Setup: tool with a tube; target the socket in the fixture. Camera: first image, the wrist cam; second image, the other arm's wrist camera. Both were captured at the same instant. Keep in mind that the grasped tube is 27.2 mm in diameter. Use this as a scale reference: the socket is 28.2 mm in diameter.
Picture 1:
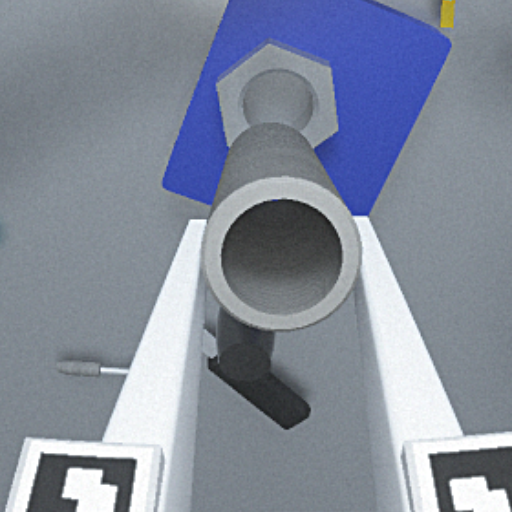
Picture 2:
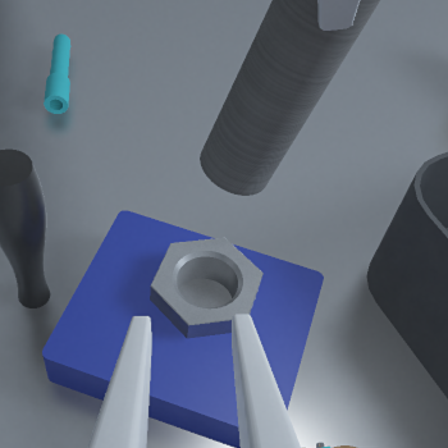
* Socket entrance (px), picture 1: [278, 107]
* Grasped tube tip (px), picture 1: [271, 167]
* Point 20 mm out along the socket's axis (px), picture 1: [279, 125]
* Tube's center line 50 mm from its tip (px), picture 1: [275, 203]
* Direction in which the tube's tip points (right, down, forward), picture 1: [-0.03, -0.19, 0.98]
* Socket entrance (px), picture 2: [207, 278]
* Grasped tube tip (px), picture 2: [234, 167]
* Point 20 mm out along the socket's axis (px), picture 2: [212, 251]
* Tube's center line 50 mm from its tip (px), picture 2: [293, 57]
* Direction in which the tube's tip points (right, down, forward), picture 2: [-0.32, 0.54, 0.78]
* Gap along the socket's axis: 67.0 mm
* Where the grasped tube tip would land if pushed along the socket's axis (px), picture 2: [214, 272]
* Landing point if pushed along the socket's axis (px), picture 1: [269, 99]
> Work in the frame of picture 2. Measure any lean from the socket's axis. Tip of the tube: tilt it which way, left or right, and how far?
14° to the right
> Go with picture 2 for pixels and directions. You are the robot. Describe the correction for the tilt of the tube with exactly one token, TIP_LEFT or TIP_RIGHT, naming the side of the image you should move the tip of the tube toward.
TIP_RIGHT
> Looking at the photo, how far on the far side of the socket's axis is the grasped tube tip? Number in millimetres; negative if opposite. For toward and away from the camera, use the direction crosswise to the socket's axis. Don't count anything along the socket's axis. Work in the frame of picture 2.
4.0
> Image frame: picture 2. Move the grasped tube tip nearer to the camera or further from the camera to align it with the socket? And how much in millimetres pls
Nearer, 4.0 mm
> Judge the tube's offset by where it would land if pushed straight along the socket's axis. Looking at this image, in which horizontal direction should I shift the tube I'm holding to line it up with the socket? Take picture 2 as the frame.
To the left.
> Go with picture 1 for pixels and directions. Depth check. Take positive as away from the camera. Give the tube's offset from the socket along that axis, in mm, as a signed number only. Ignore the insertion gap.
-3.5
